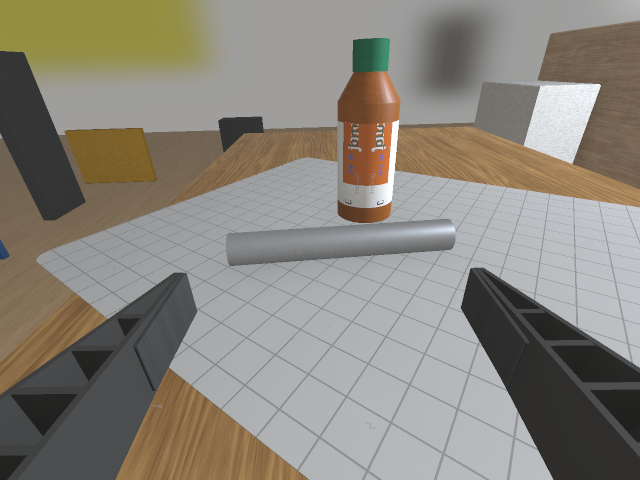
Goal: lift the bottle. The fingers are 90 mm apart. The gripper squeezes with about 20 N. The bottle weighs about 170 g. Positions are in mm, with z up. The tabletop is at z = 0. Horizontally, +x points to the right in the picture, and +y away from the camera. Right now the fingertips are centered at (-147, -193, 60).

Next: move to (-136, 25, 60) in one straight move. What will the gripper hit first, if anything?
The bottle

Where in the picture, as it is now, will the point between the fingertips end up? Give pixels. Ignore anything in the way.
(333, 145)

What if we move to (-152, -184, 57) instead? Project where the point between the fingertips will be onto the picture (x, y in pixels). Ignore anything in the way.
(311, 282)

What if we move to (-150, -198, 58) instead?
(318, 306)
